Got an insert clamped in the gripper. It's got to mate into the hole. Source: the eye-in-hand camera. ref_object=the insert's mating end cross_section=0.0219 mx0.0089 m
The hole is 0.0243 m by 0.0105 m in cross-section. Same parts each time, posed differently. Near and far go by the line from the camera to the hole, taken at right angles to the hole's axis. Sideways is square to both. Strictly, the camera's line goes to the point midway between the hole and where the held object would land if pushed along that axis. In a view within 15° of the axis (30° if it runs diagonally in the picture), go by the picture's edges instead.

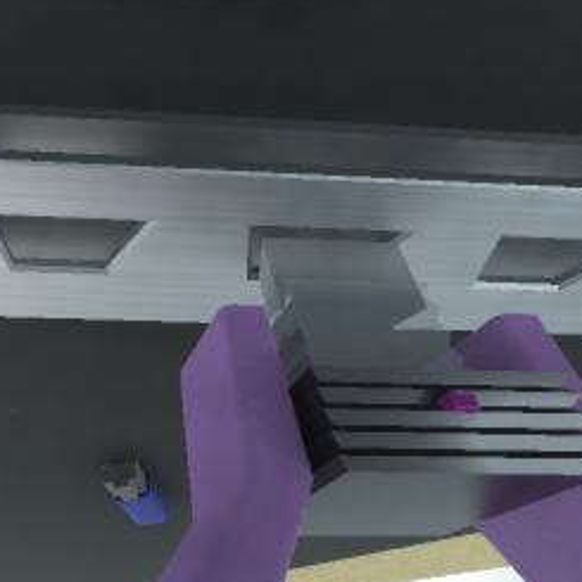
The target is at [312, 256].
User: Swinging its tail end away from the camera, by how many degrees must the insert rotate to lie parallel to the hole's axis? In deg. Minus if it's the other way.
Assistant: 0

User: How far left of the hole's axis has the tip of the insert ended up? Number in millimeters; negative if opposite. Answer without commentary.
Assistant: 0.0

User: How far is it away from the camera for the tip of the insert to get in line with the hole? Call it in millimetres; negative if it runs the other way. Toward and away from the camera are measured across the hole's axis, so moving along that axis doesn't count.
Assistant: 0.0

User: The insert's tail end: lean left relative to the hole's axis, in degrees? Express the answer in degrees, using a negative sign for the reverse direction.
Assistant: 0

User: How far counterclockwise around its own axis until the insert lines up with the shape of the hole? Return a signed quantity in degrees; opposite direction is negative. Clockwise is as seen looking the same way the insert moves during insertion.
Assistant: 0

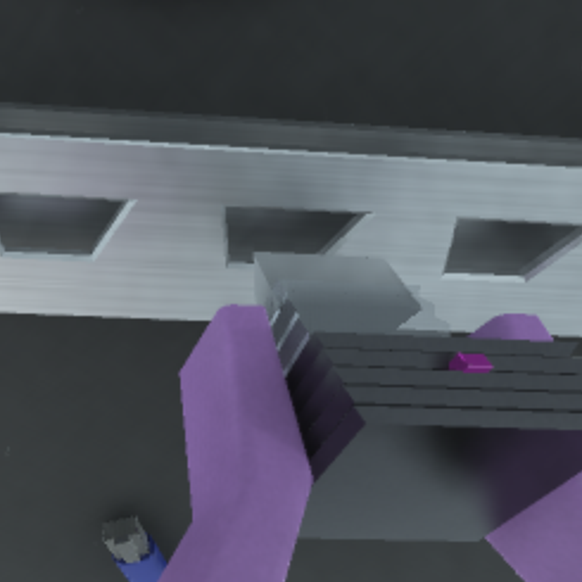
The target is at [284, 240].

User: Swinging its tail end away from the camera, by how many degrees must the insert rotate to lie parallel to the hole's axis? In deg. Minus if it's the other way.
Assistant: -1

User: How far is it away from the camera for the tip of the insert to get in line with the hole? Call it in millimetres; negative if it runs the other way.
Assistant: -3.0

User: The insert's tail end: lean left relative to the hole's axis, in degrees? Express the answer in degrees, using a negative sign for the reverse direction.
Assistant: 1

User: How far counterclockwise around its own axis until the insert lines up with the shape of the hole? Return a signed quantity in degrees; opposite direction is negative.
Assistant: 0

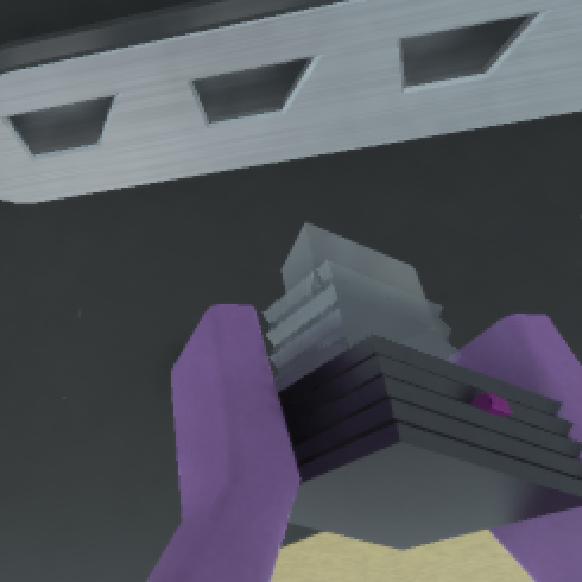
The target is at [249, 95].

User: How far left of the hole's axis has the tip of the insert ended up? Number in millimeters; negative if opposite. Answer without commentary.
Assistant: -2.9

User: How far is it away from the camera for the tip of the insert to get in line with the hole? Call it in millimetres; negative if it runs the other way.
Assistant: 1.0

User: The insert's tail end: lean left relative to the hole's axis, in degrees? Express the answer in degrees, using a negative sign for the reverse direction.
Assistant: 5

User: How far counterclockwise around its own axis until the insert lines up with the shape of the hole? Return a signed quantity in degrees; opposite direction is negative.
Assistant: 31

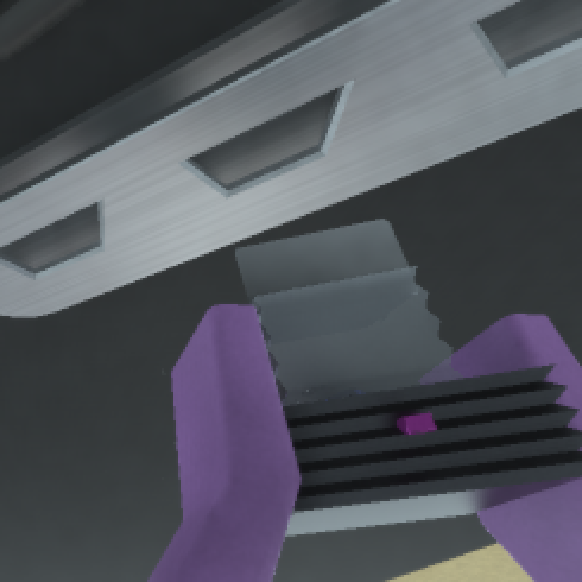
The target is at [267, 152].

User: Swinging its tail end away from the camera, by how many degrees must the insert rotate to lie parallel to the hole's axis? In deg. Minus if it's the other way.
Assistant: -8

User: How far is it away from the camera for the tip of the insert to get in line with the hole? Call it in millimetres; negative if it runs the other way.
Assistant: -5.3

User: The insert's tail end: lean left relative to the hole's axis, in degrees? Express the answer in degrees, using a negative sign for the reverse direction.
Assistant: 0

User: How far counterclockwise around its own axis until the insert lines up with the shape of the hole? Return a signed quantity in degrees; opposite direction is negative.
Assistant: 19

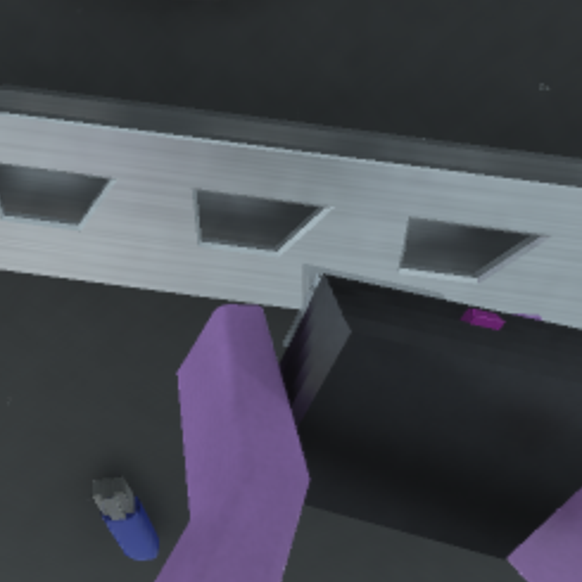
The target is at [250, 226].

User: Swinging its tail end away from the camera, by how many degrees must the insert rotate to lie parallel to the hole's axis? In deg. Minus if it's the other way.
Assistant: 17

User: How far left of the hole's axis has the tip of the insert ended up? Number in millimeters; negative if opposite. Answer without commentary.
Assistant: -12.0

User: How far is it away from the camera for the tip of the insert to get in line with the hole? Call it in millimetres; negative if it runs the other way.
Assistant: -9.3

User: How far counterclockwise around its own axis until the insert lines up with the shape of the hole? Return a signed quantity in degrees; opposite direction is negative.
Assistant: 0

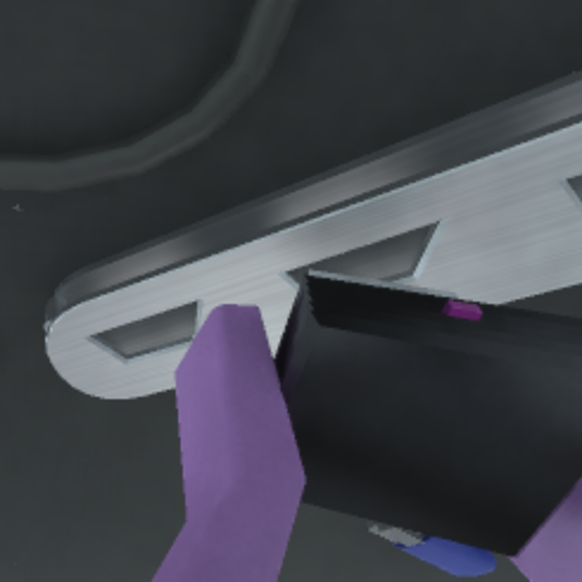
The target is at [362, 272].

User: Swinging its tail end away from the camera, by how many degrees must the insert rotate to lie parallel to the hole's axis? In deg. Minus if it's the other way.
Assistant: 22

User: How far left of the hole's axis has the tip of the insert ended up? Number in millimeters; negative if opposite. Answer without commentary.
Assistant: 1.0

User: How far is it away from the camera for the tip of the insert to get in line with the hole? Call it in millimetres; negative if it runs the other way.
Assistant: 2.2

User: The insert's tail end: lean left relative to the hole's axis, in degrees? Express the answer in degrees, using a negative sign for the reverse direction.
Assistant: 0

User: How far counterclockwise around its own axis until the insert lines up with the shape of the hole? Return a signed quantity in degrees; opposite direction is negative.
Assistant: 30

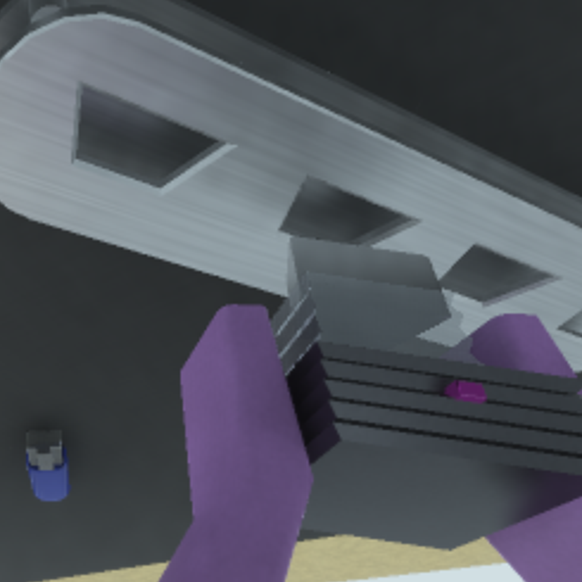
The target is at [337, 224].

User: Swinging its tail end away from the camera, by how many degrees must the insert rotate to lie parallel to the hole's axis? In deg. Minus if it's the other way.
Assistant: 8

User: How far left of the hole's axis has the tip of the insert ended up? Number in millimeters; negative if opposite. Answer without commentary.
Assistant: 1.5

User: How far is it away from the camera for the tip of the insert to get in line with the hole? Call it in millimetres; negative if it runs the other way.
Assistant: 2.4

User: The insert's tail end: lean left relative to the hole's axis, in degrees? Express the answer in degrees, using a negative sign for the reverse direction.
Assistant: 4

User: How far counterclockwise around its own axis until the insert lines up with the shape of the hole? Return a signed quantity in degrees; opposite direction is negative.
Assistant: -18

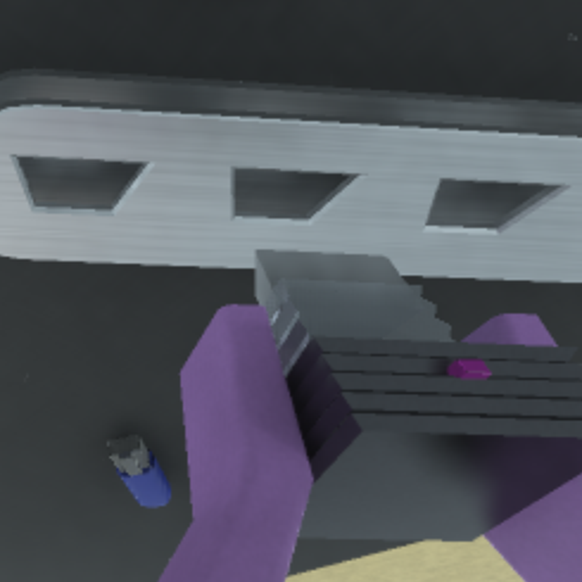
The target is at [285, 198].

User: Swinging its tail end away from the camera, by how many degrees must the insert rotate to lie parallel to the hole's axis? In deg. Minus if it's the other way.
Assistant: 5

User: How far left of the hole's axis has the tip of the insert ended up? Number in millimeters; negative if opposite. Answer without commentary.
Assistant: 1.5

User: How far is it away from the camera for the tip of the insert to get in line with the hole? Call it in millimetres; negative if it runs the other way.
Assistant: 4.7

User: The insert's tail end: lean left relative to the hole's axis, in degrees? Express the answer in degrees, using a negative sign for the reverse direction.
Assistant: -3

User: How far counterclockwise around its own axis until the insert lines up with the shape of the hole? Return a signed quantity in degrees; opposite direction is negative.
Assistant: 0
